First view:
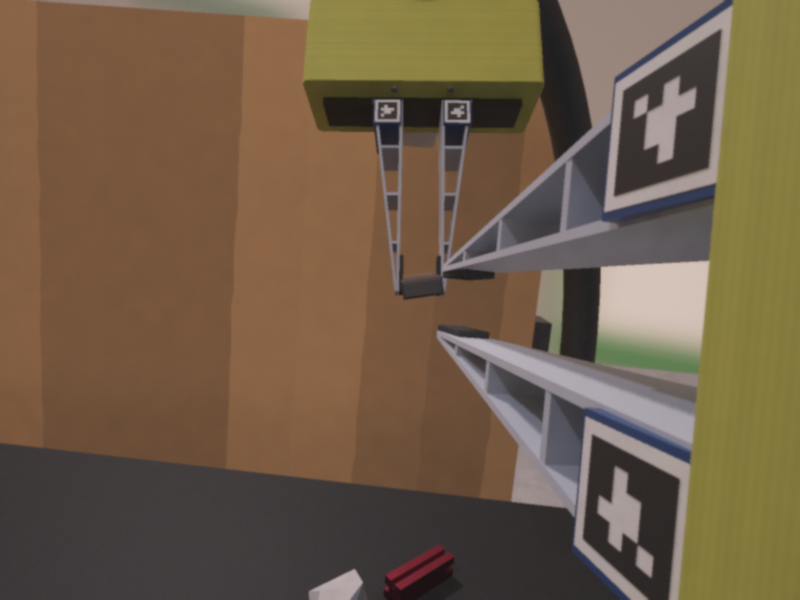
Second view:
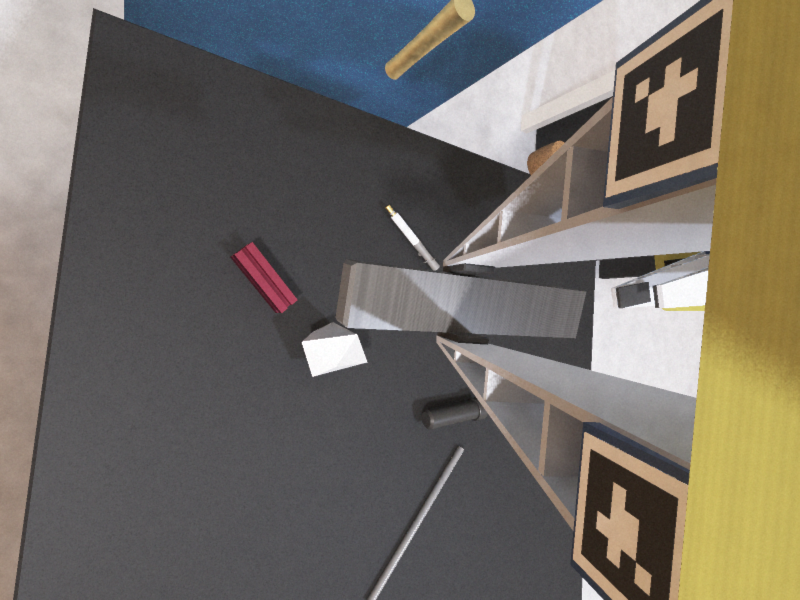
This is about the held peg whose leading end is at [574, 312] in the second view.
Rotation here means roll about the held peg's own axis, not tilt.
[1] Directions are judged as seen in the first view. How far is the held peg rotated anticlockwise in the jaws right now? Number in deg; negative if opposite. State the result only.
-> 9

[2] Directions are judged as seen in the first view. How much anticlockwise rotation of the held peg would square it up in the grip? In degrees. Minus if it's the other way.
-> -9

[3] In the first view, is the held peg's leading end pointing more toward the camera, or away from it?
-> toward

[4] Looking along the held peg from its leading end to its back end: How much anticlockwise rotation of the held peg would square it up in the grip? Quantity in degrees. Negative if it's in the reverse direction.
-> -9
